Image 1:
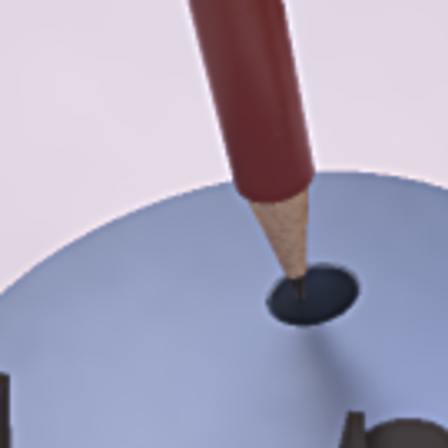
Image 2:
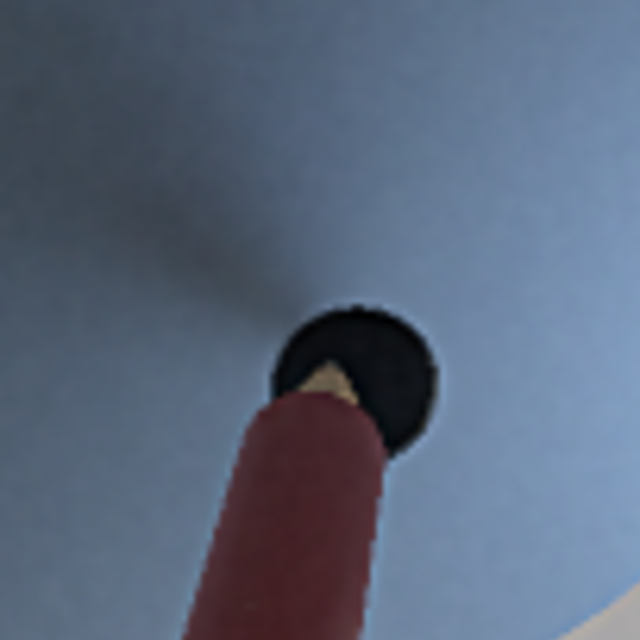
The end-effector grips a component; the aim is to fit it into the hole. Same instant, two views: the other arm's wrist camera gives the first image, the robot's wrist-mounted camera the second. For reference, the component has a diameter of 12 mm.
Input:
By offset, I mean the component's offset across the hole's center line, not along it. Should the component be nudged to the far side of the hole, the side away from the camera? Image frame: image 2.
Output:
Yes

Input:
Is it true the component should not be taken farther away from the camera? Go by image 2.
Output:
No

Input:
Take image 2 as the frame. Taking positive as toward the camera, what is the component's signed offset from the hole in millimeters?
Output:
+3 mm

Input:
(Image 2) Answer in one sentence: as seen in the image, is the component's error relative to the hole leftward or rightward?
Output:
Its error is leftward.

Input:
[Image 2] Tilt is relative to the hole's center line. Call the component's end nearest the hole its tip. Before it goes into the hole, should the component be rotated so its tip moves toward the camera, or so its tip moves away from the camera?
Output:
It should be rotated so its tip moves toward the camera.

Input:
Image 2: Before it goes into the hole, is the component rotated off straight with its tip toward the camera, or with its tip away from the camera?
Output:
It's rotated with its tip away from the camera.

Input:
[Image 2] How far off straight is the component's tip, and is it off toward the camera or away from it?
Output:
2.6°, away from the camera

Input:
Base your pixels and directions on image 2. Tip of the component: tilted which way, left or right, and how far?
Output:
7.1° to the right

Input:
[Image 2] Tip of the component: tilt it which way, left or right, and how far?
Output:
7.1° to the left

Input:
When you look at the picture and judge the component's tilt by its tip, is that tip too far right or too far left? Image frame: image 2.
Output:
The tip is too far right.
